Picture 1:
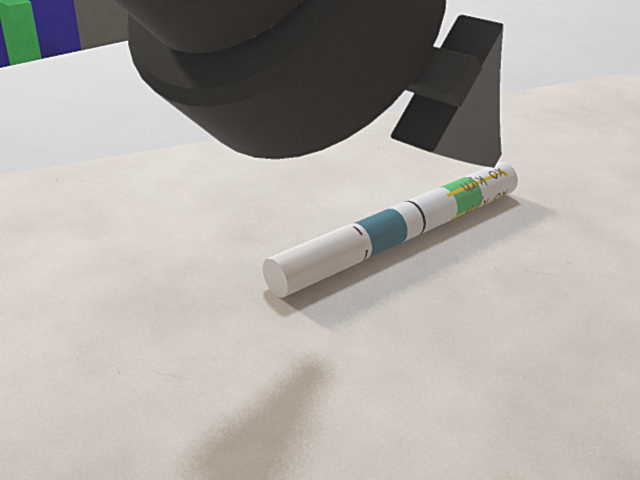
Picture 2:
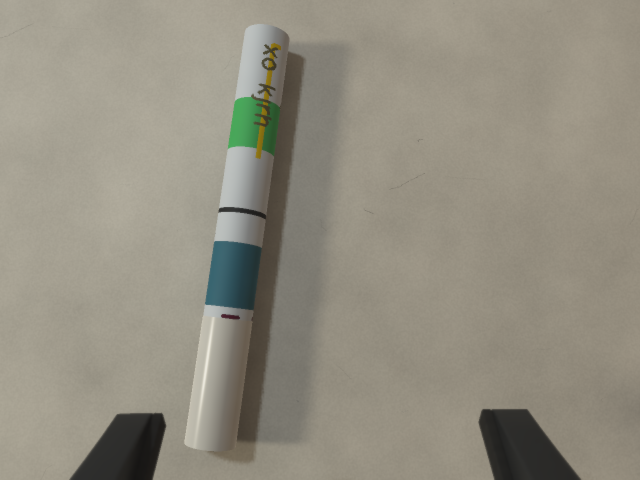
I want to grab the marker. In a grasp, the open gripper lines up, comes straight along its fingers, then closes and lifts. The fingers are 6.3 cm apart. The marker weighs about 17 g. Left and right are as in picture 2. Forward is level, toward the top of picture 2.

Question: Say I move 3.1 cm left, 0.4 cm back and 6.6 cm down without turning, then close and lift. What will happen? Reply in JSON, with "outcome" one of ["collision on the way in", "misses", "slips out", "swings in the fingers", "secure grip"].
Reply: {"outcome": "secure grip"}
